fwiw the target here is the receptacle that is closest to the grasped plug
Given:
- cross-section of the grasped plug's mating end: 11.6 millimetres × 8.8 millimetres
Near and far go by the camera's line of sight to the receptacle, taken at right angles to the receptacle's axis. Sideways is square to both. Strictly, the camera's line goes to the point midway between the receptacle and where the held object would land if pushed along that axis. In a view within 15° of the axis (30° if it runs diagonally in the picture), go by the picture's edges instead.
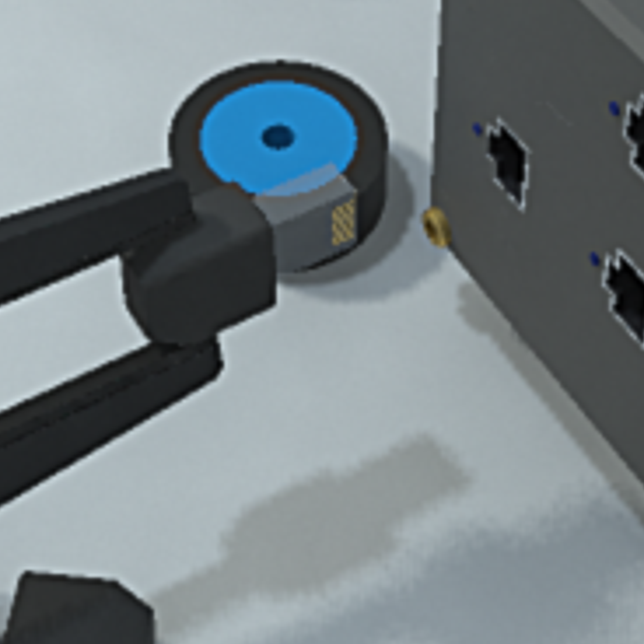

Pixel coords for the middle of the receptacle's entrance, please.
[510, 164]
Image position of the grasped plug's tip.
[344, 203]
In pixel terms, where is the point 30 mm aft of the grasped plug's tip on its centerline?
[165, 283]
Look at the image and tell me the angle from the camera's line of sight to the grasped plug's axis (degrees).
69°
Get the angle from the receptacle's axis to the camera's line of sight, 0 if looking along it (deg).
64°
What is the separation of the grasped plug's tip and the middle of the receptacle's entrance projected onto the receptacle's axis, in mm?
26.0 mm
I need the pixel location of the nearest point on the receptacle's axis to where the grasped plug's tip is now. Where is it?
[366, 230]
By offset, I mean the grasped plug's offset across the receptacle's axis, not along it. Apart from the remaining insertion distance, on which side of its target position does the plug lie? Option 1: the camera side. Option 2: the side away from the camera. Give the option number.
2
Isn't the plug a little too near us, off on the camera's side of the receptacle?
No
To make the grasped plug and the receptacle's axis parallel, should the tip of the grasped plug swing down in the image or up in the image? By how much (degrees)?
0°
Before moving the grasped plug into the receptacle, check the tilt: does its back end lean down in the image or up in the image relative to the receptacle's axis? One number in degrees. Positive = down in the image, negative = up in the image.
0
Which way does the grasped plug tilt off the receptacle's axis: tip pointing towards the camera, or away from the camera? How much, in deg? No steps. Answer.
0°
